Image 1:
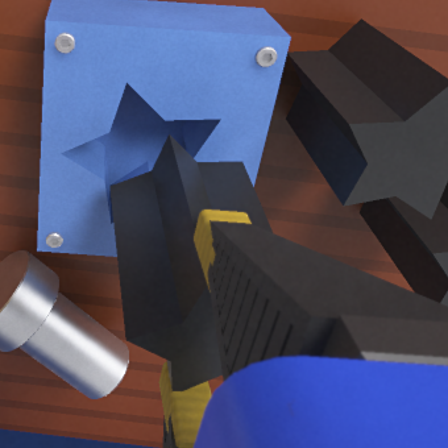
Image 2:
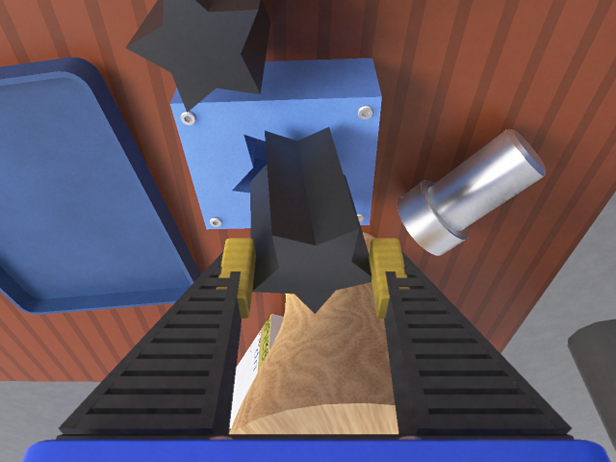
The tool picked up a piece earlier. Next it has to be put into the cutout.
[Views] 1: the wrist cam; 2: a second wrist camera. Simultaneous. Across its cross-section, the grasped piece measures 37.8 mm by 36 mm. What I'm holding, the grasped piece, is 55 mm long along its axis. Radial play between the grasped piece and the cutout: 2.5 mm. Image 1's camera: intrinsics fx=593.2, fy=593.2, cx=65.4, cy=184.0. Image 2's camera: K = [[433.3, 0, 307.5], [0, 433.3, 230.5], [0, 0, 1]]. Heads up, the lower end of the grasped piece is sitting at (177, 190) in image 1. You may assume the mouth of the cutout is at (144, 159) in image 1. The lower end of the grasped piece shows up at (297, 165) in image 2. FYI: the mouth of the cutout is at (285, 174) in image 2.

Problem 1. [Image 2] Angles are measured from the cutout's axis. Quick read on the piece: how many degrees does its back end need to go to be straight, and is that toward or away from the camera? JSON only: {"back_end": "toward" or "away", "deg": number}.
{"back_end": "away", "deg": 4}
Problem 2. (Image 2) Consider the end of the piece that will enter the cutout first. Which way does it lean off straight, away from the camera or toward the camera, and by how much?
Away from the camera, 4°
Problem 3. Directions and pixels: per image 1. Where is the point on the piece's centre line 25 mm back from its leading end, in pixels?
(192, 249)
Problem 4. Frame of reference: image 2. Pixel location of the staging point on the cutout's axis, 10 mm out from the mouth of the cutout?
(285, 190)
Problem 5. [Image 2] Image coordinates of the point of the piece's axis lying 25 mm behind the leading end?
(304, 207)
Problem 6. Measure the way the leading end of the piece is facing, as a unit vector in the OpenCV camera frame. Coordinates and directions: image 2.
[-0.11, -0.67, 0.73]
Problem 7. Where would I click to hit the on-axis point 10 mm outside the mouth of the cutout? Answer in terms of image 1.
(146, 176)
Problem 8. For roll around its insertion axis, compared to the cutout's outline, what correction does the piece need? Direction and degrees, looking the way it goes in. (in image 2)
Counterclockwise 2°
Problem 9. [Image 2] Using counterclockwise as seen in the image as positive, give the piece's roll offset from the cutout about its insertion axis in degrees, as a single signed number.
-2
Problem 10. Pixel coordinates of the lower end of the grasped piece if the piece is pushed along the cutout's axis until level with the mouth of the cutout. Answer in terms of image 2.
(298, 154)
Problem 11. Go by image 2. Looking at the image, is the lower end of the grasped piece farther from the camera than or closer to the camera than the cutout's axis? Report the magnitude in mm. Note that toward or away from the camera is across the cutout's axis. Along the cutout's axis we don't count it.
10.4 mm closer
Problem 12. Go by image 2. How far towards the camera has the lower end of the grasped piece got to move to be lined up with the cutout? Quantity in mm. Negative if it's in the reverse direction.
-10.4
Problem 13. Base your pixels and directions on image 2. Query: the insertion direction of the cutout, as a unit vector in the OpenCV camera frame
[0.00, -0.72, 0.69]
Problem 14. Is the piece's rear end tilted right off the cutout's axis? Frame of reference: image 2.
yes
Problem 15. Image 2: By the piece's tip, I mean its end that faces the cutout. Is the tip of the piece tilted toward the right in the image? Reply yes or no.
no
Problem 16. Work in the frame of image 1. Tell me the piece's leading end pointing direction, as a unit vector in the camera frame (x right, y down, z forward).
[0.00, -0.60, 0.80]
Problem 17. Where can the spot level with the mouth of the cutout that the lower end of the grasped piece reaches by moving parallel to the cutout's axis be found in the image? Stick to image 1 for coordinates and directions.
(175, 178)
